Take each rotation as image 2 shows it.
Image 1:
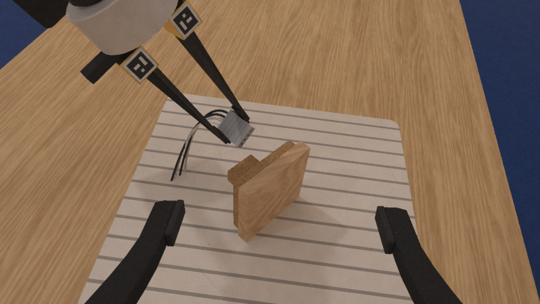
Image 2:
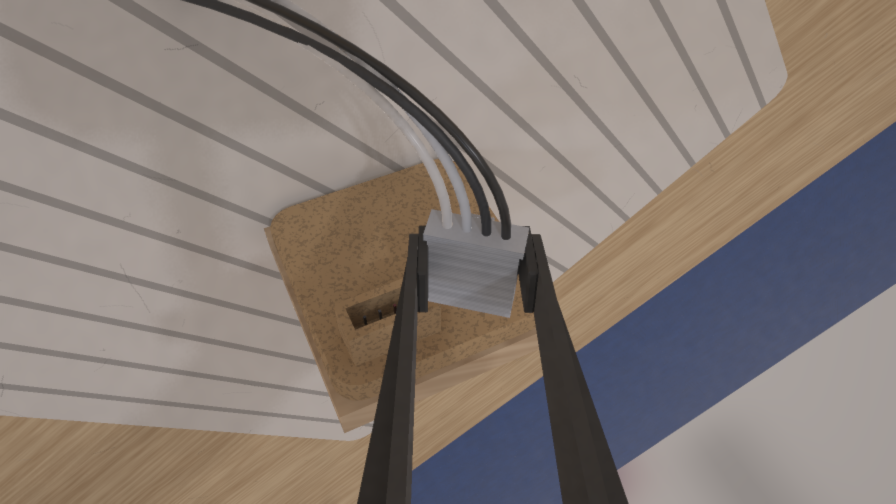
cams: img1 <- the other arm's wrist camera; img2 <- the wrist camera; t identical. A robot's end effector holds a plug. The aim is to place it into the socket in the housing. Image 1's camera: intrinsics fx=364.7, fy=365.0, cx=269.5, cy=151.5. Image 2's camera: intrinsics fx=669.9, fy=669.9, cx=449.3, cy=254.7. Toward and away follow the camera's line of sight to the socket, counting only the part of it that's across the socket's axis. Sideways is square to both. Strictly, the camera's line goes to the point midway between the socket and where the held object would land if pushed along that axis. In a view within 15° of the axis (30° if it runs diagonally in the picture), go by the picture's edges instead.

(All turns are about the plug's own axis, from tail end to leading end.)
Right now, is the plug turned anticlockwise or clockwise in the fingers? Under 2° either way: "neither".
clockwise

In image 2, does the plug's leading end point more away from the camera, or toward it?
away
